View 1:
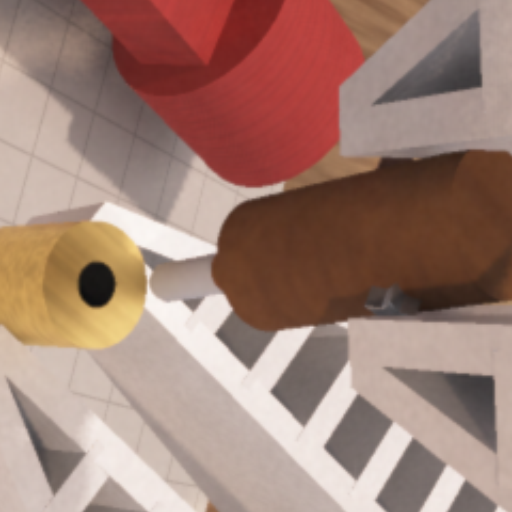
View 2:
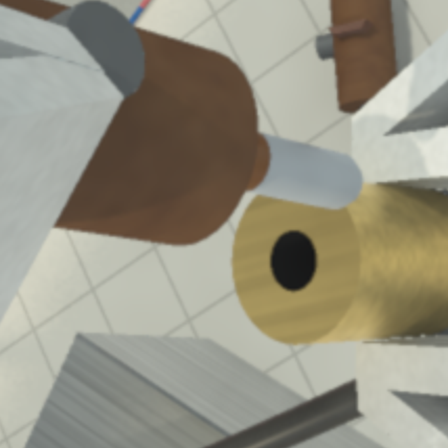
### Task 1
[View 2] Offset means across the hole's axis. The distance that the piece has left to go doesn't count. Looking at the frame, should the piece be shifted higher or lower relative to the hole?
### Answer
Lower
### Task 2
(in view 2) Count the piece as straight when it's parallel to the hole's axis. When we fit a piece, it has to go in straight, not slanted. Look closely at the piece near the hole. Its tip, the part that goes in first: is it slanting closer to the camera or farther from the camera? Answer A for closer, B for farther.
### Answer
A
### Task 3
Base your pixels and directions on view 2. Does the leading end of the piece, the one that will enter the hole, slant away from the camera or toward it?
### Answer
toward
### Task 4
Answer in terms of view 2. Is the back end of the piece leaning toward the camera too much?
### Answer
No
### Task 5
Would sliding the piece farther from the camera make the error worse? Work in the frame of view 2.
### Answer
No
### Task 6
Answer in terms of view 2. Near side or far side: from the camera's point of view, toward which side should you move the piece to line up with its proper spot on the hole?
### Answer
Far side
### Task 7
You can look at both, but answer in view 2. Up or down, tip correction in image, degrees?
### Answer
Up 5°
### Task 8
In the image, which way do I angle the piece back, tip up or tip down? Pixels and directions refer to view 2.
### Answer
Tip up
